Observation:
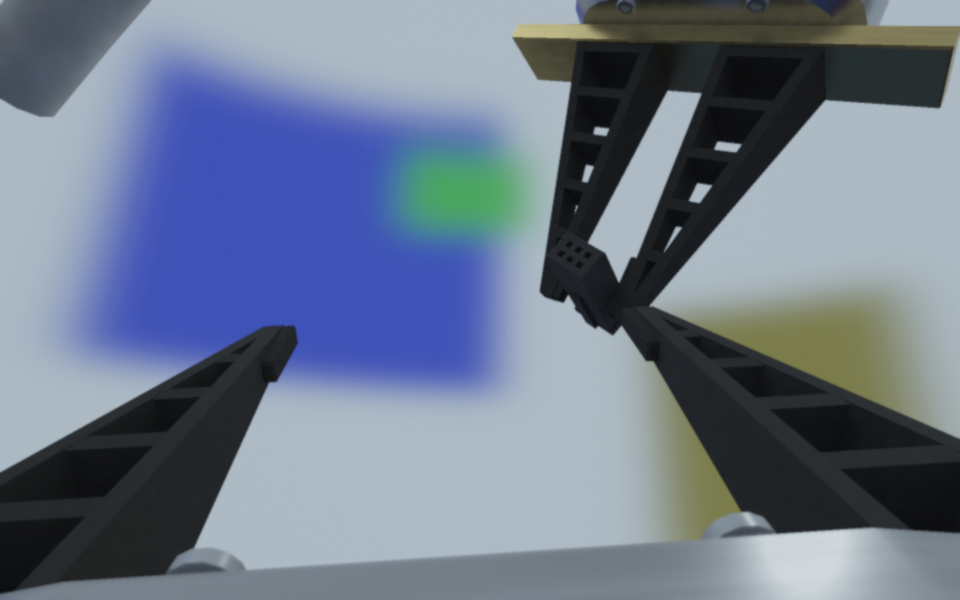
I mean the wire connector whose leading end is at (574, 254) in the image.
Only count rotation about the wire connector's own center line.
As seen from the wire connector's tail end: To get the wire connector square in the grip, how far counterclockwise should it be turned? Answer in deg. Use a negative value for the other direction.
-14.3

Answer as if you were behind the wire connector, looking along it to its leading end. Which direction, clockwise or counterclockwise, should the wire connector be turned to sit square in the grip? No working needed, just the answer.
Clockwise

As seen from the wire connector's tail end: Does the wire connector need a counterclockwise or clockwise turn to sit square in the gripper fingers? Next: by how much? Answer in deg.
Clockwise, 14.3°

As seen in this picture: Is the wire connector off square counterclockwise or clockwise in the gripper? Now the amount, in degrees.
Clockwise, 14.3°
